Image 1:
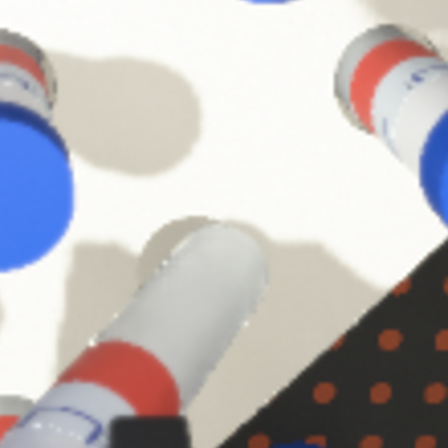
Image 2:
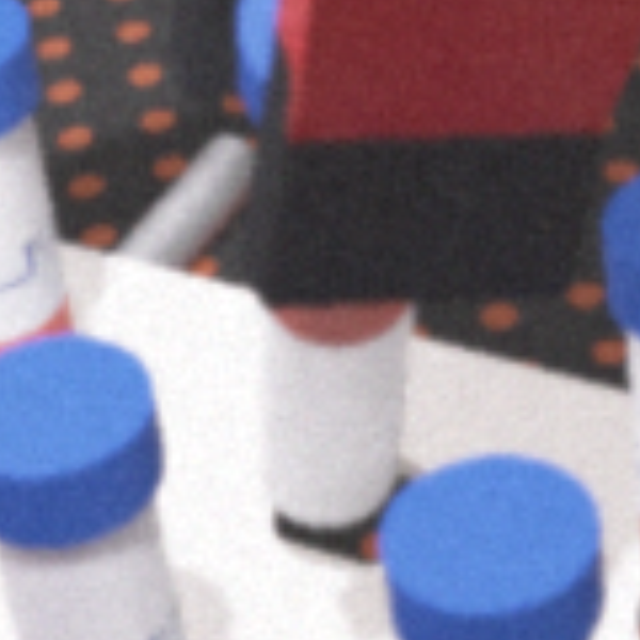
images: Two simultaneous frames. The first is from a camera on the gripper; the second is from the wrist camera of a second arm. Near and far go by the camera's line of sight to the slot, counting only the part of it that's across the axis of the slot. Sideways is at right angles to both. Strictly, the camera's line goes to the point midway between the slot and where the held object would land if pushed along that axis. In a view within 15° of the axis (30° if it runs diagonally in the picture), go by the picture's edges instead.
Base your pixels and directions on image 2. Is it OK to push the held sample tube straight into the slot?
Not yet. Tilt the held sample tube's tail end 5° left and 25° to the far side, pivoting on its leading end. Move the held sample tube 1.6 mm right and 3.1 mm to the near side. Then guide it straight in.
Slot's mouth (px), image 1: (193, 269)
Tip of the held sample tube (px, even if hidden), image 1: (224, 267)
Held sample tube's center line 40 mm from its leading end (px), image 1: (100, 423)
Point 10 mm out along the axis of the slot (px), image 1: (205, 302)
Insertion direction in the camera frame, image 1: [0.00, -0.36, 0.93]
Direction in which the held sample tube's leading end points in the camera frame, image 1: [0.43, -0.34, 0.84]
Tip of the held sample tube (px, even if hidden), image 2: (327, 463)
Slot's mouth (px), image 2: (354, 508)
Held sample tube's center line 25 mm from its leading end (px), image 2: (334, 330)
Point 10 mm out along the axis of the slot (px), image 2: (341, 414)
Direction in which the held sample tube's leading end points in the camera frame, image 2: [-0.12, 0.57, 0.81]
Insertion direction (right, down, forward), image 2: [0.04, 0.85, 0.52]
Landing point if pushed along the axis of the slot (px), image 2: (330, 485)
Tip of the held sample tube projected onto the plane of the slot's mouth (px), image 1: (221, 260)
